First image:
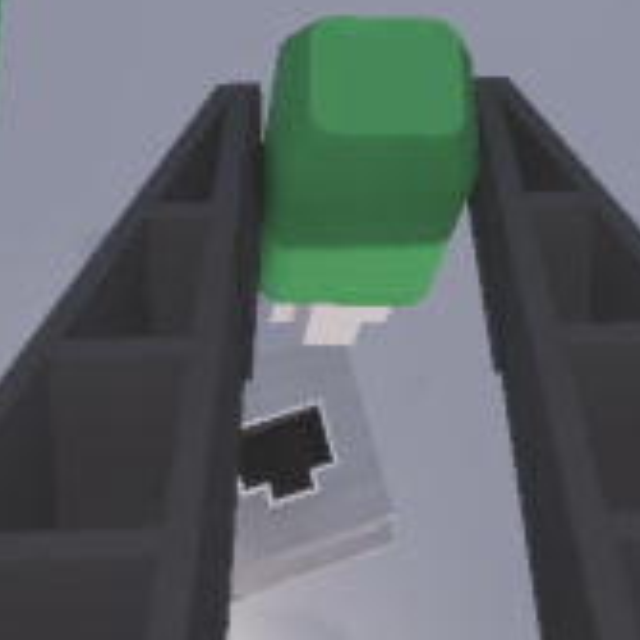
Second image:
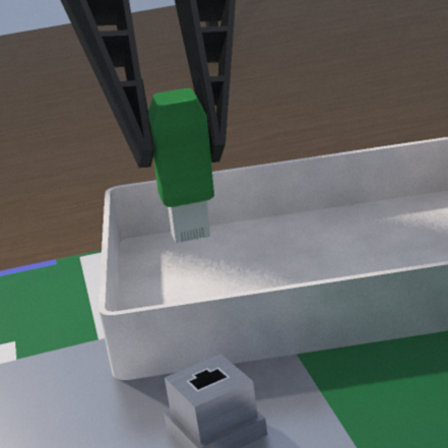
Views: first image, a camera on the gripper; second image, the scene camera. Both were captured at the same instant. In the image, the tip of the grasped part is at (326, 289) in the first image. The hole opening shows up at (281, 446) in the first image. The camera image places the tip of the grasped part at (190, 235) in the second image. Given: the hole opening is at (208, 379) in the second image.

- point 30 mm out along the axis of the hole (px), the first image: (306, 400)
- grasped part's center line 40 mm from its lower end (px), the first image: (373, 120)
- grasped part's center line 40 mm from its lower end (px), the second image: (177, 122)
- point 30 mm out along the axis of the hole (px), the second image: (196, 307)
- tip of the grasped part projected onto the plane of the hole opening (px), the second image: (214, 385)
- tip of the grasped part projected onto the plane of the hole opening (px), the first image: (273, 406)
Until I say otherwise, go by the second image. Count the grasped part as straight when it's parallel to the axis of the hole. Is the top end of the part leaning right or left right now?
Right
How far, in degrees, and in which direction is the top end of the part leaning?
2° to the right
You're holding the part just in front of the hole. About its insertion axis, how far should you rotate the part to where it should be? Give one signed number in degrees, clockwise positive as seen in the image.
-16°
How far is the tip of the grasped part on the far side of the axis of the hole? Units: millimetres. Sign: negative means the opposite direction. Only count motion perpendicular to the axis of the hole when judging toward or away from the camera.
-4.6
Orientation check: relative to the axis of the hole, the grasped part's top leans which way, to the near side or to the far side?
near side
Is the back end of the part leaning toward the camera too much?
Yes
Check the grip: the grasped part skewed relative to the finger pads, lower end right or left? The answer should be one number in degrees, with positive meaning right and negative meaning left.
7
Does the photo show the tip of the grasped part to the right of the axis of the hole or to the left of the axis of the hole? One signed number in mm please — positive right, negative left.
1.8
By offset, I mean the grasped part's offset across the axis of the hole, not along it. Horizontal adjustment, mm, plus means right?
-1.8 mm
